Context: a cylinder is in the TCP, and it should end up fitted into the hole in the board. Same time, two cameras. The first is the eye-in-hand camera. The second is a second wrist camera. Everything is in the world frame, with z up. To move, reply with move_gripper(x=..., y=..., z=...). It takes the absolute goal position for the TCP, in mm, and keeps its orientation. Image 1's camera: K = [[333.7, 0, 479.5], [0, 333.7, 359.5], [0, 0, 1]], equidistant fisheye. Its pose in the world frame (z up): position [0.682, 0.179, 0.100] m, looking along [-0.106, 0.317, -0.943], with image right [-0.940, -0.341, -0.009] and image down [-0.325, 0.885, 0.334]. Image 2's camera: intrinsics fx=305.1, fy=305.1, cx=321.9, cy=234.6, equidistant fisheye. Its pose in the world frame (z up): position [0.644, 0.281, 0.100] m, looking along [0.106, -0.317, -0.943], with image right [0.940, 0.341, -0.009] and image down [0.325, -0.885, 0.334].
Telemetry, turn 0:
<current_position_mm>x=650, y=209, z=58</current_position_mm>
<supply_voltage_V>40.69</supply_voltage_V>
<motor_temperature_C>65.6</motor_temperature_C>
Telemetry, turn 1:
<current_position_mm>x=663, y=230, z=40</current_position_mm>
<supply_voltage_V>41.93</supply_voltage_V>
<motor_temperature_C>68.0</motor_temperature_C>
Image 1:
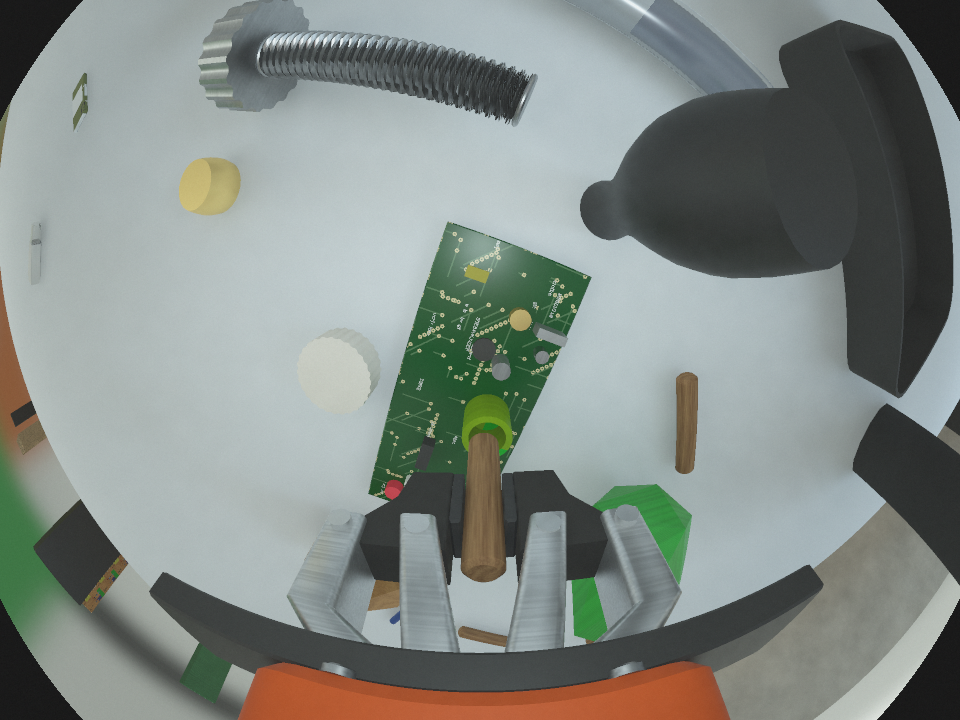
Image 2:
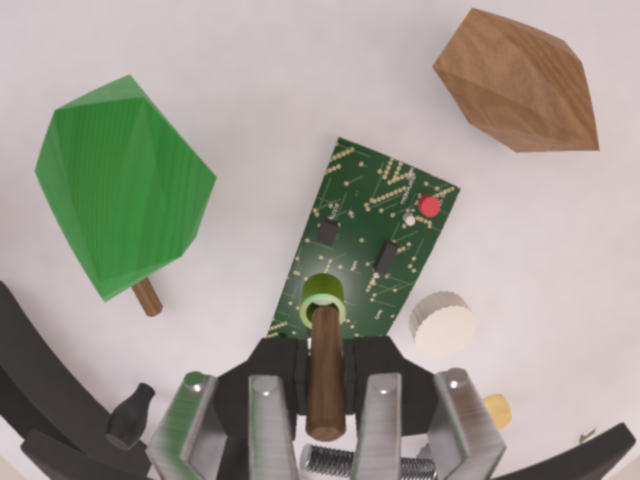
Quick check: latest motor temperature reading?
68.0 C

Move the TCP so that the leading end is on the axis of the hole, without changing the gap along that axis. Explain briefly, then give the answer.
Now at x=663, y=230, z=40
Move by x=-1, y=-1, z=0
x: 663 - 1 = 662
y: 230 - 1 = 229
z: 40 + 0 = 40
Final answer: move_gripper(x=662, y=229, z=40)

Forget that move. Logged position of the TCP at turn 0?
x=650, y=209, z=58

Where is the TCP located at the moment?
x=663, y=230, z=40

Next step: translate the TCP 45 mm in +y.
move_gripper(x=663, y=275, z=40)
